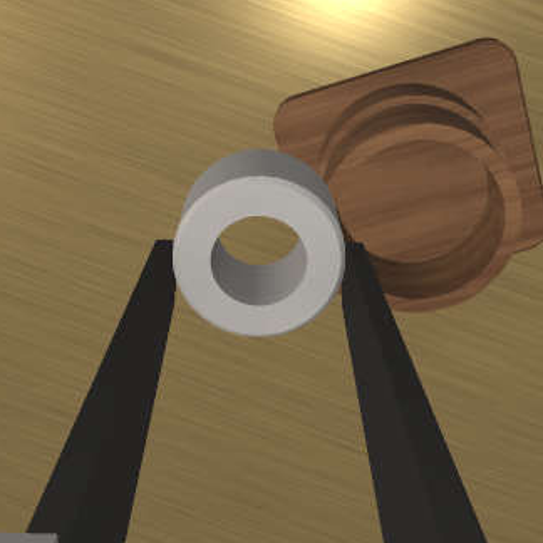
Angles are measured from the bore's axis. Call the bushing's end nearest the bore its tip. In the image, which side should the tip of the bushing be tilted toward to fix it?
Right

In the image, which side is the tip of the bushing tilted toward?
Left

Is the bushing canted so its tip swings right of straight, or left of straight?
Left

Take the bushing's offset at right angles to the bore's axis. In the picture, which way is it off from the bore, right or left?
left

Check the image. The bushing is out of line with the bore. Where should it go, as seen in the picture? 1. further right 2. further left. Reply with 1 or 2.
1

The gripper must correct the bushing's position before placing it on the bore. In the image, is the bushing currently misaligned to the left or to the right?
To the left

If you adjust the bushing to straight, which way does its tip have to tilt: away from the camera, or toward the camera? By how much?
Away from the camera, 2 degrees
